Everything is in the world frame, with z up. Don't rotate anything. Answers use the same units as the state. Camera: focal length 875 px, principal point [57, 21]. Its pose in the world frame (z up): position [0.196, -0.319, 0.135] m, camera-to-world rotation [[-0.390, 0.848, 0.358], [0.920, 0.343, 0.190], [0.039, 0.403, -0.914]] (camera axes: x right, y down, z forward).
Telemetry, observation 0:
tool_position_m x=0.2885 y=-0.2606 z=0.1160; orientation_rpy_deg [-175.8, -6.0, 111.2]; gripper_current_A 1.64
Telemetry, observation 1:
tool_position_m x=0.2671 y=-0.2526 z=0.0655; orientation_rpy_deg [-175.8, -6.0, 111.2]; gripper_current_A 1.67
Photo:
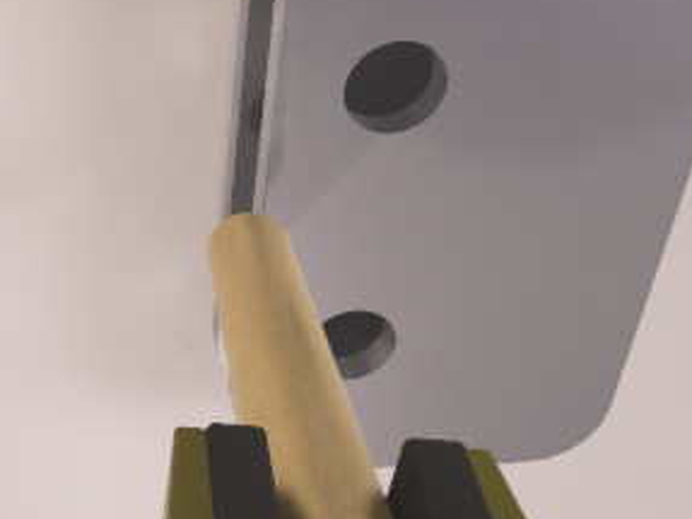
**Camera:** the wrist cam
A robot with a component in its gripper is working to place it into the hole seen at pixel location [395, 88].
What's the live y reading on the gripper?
-0.2526
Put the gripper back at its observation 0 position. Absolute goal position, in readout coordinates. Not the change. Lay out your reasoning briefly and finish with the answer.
Now at x=0.2671 y=-0.2526 z=0.0655
Move by x=0.0214 y=-0.0080 z=0.0505
x: 0.2671 + 0.0214 = 0.2885
y: -0.2526 - 0.0080 = -0.2606
z: 0.0655 + 0.0505 = 0.1160
Answer: x=0.2885 y=-0.2606 z=0.1160
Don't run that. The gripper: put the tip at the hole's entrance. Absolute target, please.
x=0.2311 y=-0.2399 z=0.0579
